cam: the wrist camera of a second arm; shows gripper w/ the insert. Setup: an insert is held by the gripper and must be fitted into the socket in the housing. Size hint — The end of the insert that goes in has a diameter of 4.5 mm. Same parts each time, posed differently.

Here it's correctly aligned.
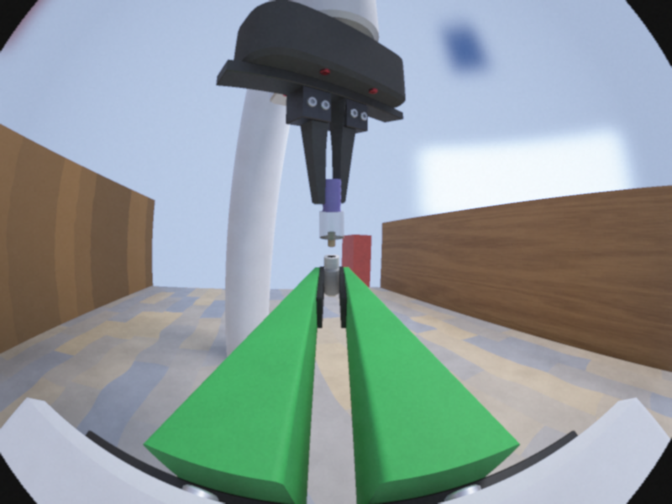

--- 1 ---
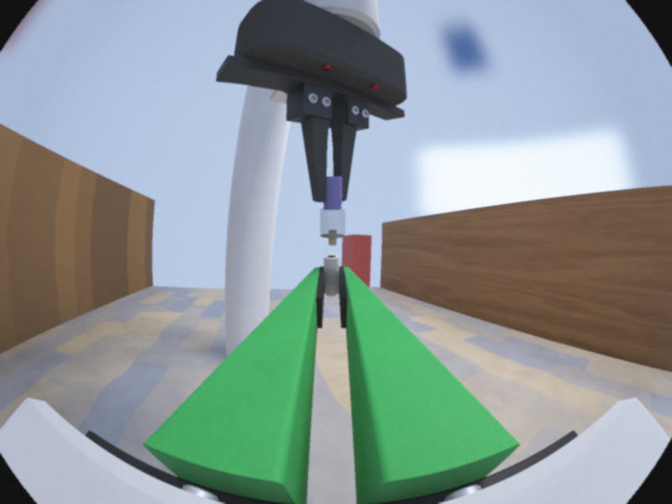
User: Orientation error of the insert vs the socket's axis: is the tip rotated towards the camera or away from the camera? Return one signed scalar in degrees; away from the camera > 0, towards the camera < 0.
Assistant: 0

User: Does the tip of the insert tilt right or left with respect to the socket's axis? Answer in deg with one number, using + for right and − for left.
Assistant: 0

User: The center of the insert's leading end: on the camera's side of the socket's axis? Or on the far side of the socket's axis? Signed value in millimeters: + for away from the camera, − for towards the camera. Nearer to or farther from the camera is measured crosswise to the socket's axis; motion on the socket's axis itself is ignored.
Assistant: -1.6

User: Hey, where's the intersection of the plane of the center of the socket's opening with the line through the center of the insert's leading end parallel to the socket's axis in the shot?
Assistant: (332, 257)

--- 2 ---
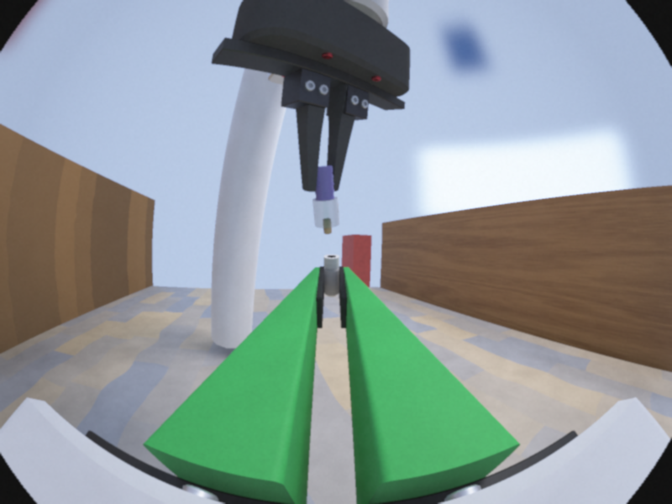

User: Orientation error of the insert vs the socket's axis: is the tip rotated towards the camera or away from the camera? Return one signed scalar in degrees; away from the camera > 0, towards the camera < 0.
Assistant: 9

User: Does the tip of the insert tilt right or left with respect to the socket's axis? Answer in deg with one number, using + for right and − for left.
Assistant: 4

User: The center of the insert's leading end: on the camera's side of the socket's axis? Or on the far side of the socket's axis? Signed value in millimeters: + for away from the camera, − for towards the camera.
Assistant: 1.8

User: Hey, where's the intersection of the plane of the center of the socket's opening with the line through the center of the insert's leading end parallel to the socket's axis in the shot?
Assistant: (328, 255)

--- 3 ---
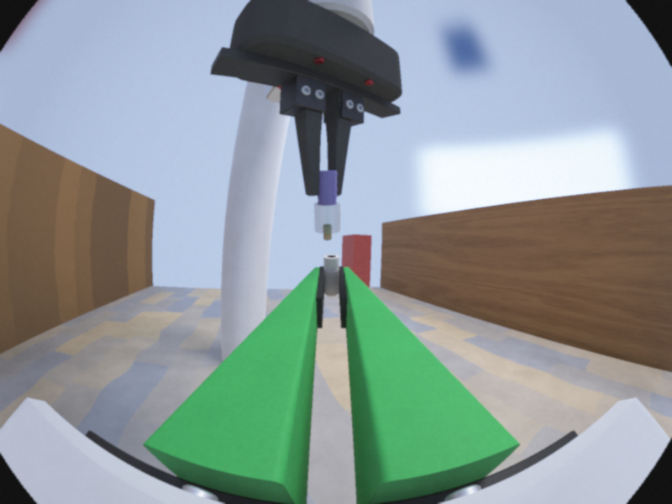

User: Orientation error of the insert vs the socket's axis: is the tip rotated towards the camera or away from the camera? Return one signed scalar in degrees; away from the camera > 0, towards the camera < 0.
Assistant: 5

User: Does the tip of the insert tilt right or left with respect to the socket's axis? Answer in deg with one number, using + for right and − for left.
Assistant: 0

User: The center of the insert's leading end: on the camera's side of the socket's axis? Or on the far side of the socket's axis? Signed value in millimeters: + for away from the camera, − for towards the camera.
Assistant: -2.2

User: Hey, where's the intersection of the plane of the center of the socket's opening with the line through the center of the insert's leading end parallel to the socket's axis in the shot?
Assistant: (327, 257)

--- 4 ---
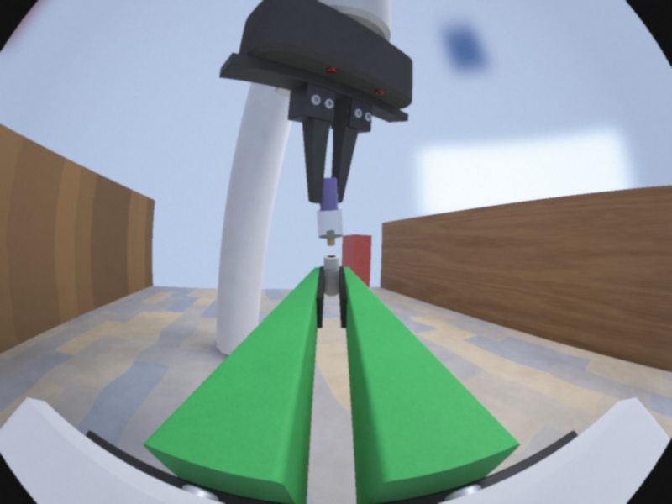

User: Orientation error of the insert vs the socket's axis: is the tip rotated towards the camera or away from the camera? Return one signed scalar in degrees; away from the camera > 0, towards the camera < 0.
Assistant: -1

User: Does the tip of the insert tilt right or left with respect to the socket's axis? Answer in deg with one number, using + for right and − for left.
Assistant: 3

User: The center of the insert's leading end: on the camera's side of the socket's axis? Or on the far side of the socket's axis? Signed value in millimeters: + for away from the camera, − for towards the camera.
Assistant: -0.1

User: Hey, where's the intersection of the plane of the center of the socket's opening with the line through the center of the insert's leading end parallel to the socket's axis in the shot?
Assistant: (331, 256)

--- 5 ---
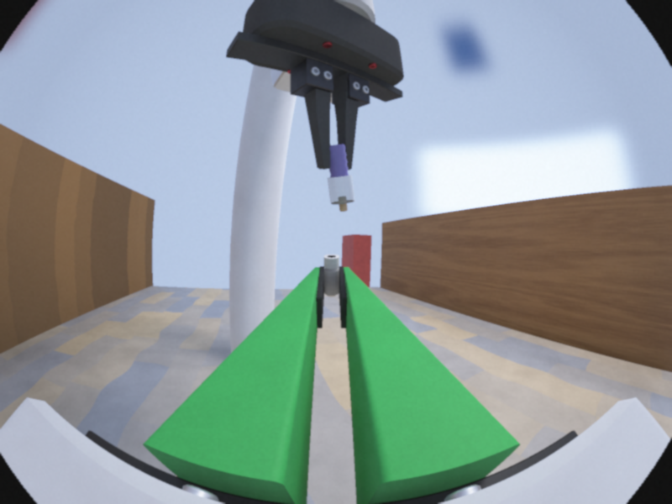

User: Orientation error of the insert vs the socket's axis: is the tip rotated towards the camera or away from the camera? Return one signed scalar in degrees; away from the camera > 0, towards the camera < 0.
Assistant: 5

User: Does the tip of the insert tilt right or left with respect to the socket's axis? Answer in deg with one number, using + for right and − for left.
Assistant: 7

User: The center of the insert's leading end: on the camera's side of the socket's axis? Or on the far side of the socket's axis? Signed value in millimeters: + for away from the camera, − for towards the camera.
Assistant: 5.2

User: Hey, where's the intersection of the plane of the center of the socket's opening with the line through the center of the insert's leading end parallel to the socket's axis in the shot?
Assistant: (343, 254)

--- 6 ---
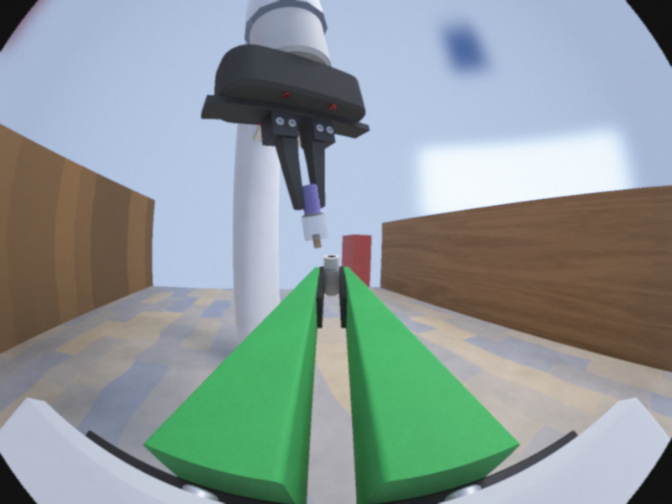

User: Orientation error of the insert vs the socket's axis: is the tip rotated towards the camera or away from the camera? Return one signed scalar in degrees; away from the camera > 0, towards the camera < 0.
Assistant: -13

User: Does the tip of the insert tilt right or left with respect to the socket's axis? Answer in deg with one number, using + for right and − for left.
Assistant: 9

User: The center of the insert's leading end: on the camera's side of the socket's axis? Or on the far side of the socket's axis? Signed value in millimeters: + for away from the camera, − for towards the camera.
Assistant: 5.7

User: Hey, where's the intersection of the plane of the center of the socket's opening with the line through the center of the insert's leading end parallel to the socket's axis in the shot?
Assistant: (318, 253)
